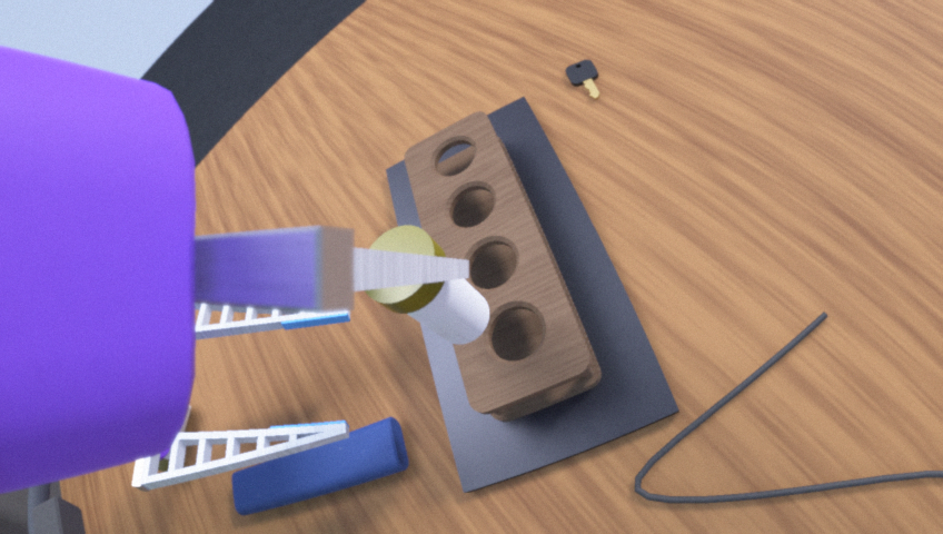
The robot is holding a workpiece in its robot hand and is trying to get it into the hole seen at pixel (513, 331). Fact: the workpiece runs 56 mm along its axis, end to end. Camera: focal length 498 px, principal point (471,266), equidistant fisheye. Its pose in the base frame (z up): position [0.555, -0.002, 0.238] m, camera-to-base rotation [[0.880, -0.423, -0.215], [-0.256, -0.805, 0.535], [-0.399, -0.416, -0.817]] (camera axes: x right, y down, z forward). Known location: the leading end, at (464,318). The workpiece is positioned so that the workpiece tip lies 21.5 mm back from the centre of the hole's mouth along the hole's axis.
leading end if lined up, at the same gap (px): (496,316)
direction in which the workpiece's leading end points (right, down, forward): [0.40, 0.42, 0.82]
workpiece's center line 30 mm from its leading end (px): (431,291)
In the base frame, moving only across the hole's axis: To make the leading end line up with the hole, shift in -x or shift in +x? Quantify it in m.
+x, 0.014 m
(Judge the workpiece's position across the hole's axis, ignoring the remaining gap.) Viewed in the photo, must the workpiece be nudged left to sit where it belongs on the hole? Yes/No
No
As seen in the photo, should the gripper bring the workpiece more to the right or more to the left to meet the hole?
It should bring it more to the right.
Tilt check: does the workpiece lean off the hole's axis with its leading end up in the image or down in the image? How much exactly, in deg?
0°
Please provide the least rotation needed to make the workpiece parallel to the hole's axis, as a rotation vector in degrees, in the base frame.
[0, 0, 0]
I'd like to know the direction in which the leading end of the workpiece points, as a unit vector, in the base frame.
[0.00, 0.00, -1.00]
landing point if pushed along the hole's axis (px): (483,333)
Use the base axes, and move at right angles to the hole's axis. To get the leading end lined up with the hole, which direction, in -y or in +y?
-y
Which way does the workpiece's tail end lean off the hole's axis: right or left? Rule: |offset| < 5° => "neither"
neither
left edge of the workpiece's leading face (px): (441,321)
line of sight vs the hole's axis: 26°
